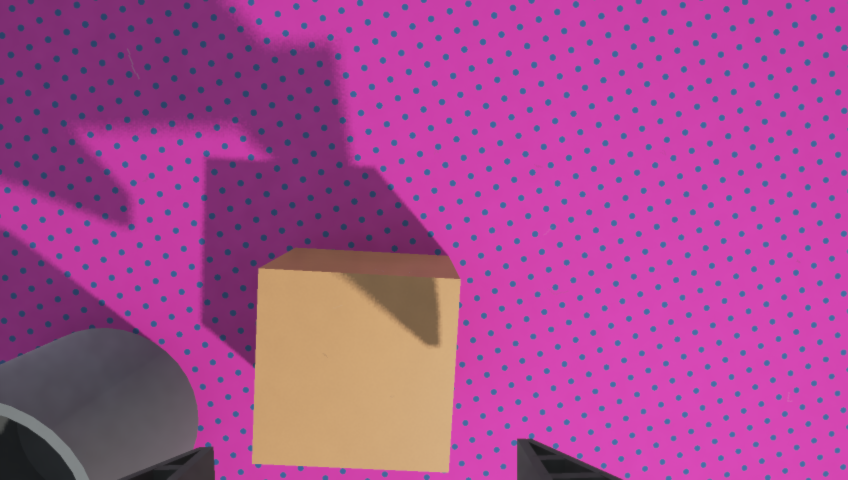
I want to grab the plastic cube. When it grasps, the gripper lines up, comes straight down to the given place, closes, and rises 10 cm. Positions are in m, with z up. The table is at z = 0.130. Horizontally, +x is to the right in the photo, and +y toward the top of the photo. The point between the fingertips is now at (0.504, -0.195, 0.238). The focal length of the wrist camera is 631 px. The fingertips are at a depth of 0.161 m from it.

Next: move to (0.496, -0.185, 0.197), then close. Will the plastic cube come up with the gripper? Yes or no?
No

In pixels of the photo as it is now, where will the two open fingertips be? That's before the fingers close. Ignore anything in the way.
(227, 378) and (470, 373)

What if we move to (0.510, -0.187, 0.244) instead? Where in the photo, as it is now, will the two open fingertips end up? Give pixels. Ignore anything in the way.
(230, 448) and (545, 440)

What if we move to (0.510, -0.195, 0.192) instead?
(276, 404) and (511, 399)

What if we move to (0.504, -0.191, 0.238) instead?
(212, 454) and (515, 447)

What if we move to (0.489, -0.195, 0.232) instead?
(164, 458) and (456, 450)

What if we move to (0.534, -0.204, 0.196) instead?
(348, 437) and (585, 431)

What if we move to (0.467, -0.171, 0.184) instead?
(151, 327) and (381, 322)
